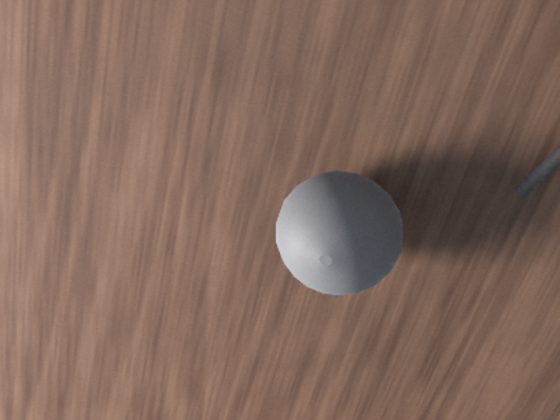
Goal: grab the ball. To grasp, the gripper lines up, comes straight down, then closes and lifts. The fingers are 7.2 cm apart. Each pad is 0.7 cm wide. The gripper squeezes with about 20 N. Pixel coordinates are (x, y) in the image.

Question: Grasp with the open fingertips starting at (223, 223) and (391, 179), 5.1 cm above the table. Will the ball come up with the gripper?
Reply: No
